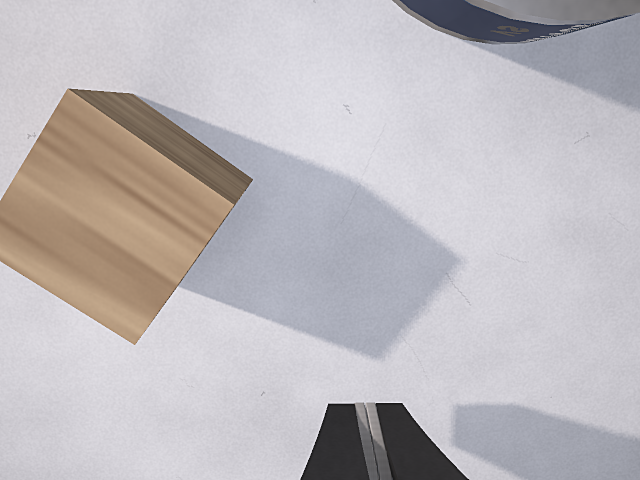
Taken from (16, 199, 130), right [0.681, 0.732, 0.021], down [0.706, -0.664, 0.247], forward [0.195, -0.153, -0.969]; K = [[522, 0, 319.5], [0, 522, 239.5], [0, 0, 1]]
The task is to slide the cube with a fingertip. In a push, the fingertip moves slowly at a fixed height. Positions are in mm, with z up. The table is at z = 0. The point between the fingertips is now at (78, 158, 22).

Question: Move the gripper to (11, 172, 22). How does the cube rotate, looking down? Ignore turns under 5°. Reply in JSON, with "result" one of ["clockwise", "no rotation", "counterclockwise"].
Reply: {"result": "counterclockwise"}
